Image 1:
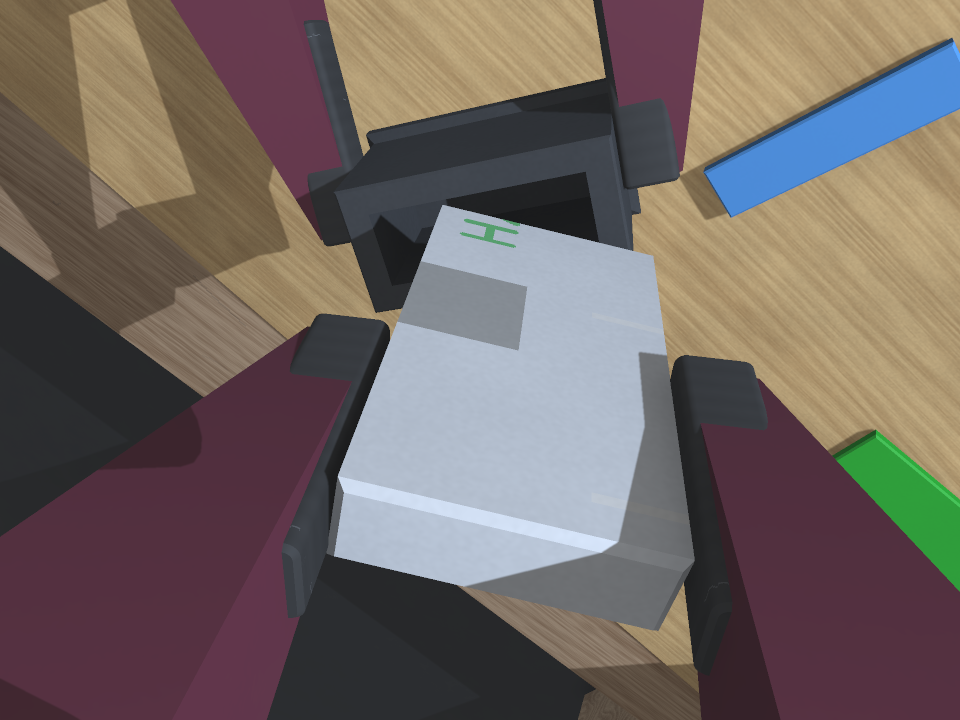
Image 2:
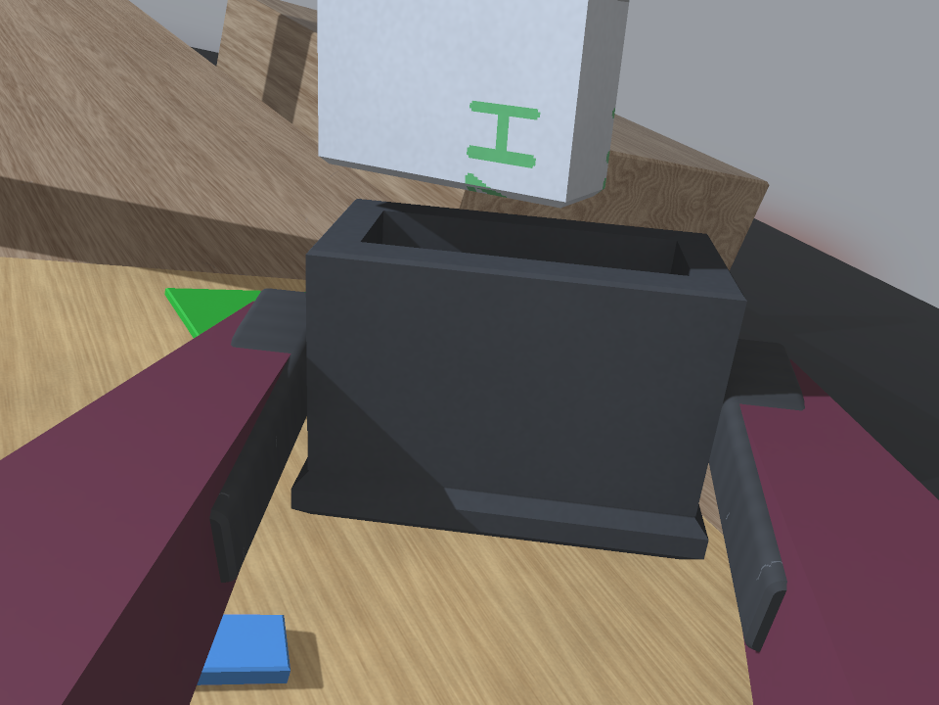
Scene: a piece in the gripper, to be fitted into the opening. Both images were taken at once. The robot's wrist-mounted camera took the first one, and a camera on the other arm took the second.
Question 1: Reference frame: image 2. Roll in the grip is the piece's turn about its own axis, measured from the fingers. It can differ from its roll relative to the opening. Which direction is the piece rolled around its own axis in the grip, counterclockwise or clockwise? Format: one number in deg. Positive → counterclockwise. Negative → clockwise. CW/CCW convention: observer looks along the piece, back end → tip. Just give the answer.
-8
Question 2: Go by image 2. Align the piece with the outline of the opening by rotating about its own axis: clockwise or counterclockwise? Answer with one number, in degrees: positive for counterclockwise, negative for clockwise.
26
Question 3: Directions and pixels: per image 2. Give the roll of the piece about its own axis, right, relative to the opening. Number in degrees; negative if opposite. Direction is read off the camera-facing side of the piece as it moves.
-26
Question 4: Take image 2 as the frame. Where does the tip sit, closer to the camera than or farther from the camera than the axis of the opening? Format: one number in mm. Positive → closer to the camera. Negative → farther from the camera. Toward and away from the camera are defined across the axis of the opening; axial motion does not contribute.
-4.0
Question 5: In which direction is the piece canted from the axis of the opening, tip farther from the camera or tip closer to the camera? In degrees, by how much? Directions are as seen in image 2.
2 degrees closer
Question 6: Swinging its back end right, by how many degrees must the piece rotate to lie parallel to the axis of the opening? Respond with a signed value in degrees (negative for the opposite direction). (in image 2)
1
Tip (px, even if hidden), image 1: (540, 257)
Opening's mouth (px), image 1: (483, 231)
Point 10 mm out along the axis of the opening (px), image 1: (474, 259)
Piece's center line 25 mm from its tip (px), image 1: (529, 348)
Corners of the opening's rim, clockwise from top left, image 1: (368, 214), (585, 171), (600, 249), (392, 285)
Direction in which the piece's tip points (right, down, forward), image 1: [0.11, -0.55, 0.83]
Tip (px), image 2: (455, 179)
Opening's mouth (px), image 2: (526, 241)
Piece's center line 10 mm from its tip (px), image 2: (461, 83)
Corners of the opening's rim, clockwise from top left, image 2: (383, 210), (676, 240), (693, 276), (360, 241)
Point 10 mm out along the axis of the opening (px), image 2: (537, 146)
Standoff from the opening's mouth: 5.0 mm
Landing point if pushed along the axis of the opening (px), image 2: (452, 223)
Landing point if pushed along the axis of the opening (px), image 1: (542, 243)
